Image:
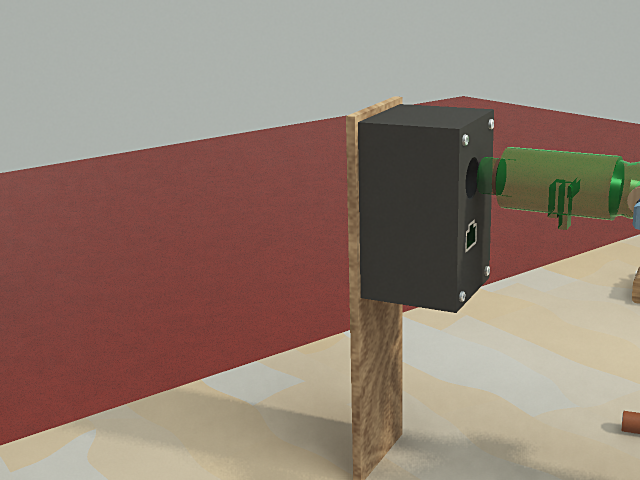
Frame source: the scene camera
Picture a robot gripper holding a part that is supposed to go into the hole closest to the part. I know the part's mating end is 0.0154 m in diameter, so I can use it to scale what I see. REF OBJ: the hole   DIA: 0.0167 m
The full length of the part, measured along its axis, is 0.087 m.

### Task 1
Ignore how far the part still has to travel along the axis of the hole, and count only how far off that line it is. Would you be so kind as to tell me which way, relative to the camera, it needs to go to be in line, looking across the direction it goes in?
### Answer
Toward the camera
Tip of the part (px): (482, 175)
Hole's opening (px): (472, 178)
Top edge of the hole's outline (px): (474, 158)
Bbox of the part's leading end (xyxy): [476, 157, 487, 192]
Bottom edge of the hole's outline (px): (470, 198)
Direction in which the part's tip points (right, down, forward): [-0.88, -0.12, 0.45]
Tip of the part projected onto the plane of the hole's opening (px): (477, 174)
